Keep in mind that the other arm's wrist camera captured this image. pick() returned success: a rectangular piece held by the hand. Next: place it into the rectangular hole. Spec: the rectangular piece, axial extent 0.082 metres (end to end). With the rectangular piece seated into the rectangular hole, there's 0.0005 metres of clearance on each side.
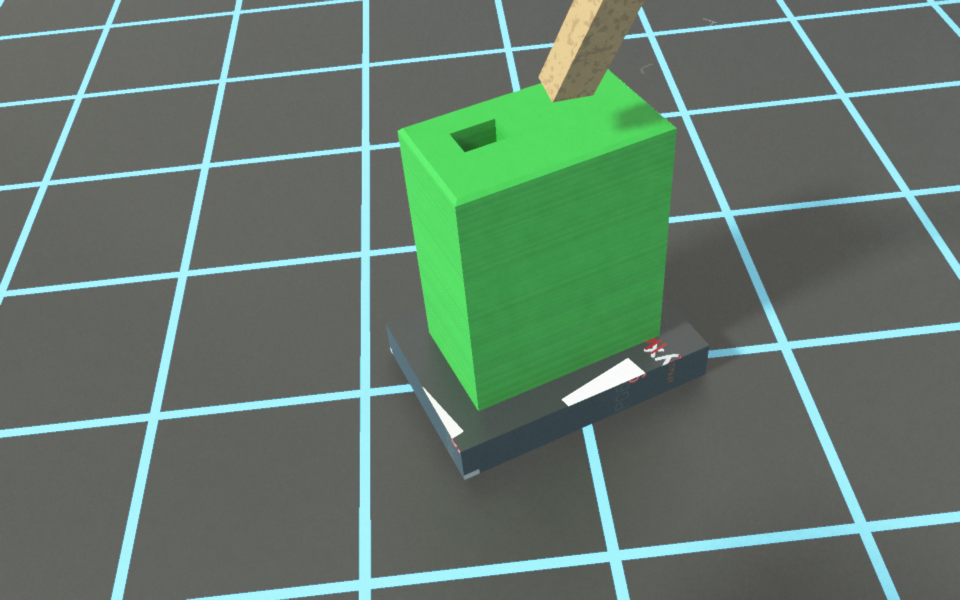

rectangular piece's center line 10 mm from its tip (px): (589,39)

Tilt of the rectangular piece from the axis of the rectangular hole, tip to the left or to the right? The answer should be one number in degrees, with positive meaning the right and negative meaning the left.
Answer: -19
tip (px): (566,86)
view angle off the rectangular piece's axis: 47 degrees
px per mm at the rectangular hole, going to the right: 6.2
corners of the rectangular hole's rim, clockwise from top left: (449,133), (495,118), (511,136), (464,152)
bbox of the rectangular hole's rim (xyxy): [449, 118, 511, 152]
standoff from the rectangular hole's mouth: 10.2 mm
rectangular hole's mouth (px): (480,135)

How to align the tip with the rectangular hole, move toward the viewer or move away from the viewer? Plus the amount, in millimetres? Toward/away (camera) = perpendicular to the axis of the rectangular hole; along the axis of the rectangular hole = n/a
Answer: 3.2 mm away

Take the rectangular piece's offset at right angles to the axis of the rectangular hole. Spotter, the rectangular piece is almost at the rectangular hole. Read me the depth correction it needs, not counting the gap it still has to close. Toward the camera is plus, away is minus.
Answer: -3.2 mm

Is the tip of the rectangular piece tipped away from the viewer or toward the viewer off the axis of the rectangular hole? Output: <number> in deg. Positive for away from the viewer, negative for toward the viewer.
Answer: 16

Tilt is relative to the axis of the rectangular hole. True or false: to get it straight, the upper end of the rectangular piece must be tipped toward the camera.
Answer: False
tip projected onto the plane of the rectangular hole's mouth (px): (566,141)
